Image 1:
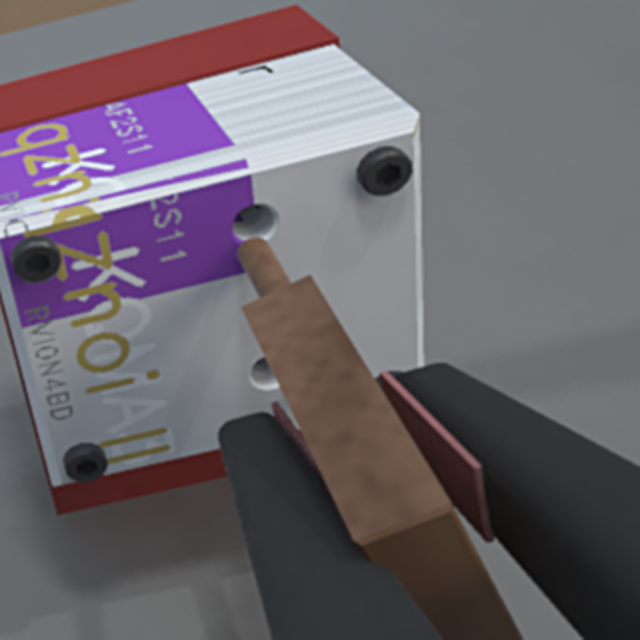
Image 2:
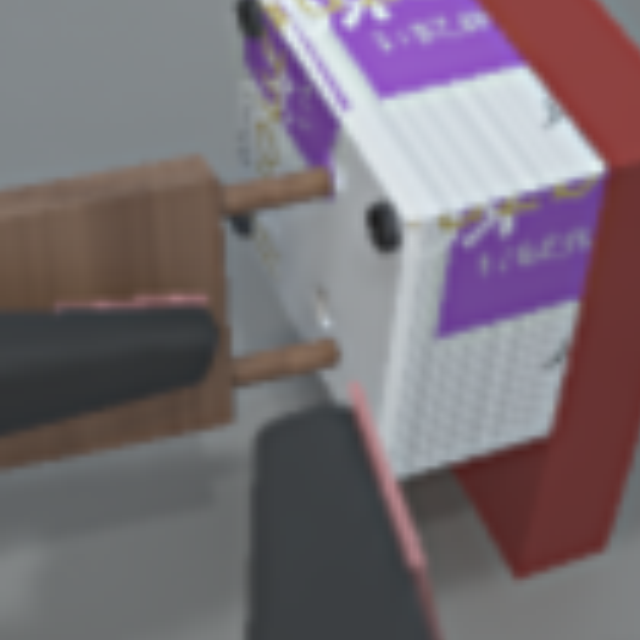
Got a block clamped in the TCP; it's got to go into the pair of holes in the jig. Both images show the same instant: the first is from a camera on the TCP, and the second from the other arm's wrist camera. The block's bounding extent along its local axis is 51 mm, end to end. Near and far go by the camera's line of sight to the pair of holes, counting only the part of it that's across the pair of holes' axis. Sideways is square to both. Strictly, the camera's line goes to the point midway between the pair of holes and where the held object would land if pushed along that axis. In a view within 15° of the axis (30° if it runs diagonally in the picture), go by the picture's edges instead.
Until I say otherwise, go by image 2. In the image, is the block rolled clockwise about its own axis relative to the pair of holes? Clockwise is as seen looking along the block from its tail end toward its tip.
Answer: No
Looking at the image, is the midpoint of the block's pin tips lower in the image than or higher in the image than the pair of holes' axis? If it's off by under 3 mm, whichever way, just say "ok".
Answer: Lower
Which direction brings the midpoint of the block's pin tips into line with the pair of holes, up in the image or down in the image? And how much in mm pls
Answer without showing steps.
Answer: Up, 4.2 mm
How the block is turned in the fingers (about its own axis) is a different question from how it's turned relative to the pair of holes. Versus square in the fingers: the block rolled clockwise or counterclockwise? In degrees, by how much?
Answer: Counterclockwise, 15.4 degrees
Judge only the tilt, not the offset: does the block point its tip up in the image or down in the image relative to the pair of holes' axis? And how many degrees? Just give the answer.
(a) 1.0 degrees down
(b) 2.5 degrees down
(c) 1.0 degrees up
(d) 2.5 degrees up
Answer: b
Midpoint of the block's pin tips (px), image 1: [289, 314]
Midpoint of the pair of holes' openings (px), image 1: [263, 301]
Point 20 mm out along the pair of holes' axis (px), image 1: [325, 398]
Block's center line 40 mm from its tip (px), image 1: [419, 548]
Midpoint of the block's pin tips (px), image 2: [333, 268]
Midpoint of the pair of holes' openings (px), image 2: [329, 236]
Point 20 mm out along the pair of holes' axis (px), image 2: [186, 271]
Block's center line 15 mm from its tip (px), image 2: [224, 290]
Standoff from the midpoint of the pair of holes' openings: 0.5 mm
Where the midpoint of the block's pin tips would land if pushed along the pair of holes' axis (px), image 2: [336, 267]
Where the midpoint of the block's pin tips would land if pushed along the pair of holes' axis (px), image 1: [288, 312]
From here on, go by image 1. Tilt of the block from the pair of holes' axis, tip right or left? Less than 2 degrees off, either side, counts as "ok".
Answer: Right
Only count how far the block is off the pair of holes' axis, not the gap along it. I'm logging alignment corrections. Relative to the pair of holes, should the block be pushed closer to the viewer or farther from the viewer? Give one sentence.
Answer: It should be pushed closer to the viewer.
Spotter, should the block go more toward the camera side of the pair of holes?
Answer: Yes
